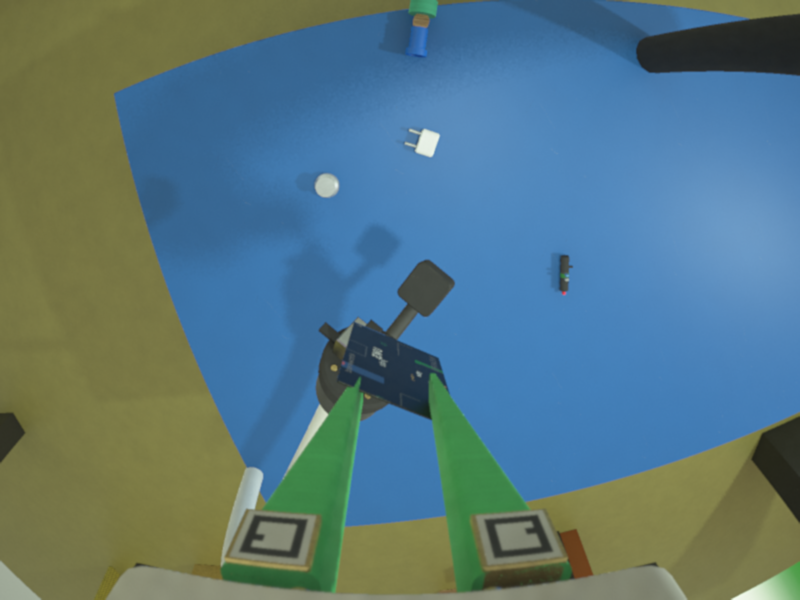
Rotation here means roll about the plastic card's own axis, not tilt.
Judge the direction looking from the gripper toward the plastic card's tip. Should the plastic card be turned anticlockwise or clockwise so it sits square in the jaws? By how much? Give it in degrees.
24 degrees anticlockwise
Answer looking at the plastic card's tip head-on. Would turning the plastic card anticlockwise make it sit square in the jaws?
No
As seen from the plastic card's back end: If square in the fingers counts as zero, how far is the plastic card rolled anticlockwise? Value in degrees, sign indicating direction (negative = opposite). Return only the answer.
-24
